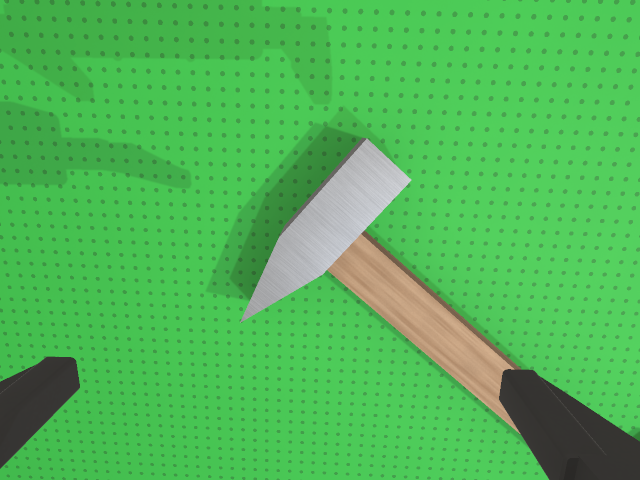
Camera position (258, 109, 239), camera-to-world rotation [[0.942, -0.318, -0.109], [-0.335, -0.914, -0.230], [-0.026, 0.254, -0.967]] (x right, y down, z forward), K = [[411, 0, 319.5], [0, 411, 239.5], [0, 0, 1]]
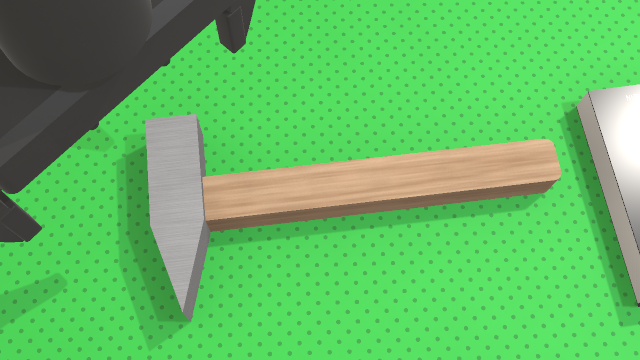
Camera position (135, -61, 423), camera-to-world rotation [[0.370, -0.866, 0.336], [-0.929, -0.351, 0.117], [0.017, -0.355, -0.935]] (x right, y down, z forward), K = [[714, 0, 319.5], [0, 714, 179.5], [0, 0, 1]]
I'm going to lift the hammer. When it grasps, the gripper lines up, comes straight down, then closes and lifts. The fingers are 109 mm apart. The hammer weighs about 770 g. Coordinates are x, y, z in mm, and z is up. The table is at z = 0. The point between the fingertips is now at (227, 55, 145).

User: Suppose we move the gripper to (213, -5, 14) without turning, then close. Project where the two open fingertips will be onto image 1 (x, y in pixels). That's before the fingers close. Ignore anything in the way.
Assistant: (234, 339) and (414, 344)

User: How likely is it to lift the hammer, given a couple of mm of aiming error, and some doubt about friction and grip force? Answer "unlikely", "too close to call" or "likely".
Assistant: unlikely

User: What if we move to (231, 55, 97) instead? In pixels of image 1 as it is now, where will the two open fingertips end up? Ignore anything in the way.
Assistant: (167, 295) and (460, 302)

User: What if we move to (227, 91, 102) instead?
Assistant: (103, 211) and (423, 217)
